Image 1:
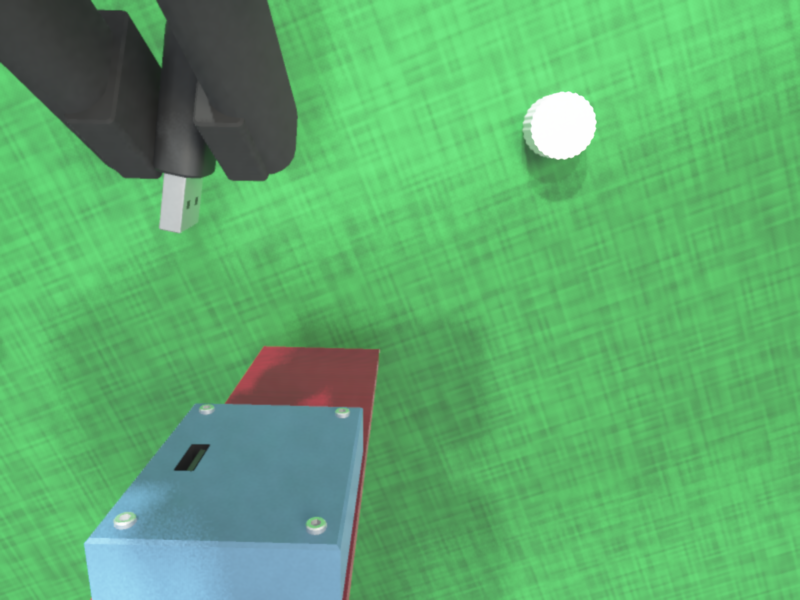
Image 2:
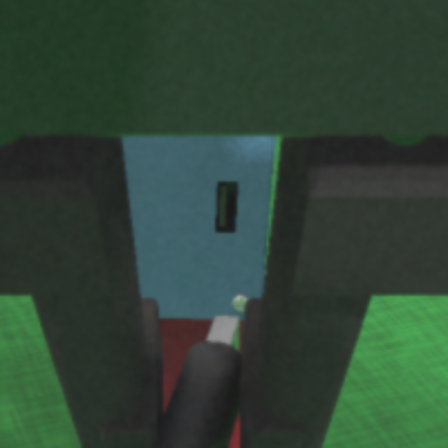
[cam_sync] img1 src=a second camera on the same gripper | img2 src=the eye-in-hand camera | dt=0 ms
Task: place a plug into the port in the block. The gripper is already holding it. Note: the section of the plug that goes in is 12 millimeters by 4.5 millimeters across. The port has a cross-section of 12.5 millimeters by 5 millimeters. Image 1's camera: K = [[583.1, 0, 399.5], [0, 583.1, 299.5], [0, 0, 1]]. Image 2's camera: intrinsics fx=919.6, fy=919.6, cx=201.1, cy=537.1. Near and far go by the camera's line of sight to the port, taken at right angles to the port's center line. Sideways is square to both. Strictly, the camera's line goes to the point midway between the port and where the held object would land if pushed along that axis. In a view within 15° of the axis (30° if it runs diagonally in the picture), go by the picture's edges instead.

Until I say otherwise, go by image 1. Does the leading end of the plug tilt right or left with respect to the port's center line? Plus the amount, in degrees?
left, 9 deg
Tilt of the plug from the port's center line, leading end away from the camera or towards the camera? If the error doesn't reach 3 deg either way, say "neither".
away
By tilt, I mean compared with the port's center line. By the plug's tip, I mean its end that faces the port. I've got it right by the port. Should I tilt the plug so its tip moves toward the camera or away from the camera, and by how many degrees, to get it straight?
Tip toward the camera, 6°
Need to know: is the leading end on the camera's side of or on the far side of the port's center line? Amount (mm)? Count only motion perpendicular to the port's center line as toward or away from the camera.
far side, 0.1 mm
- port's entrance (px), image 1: [192, 456]
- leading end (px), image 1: [179, 226]
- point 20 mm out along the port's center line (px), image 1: [186, 380]
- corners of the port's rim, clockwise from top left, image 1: [191, 443], [211, 444], [193, 471], [172, 470]
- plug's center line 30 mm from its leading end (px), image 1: [194, 83]
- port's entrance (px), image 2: [226, 207]
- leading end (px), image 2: [226, 344]
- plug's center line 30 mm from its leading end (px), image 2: [195, 436]
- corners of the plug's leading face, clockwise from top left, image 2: [215, 314], [239, 316], [237, 373], [214, 370]
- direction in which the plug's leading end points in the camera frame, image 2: [0.19, -0.66, 0.73]
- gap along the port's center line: 56.3 mm
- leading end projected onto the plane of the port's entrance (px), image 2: [222, 209]
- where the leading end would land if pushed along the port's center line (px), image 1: [197, 455]
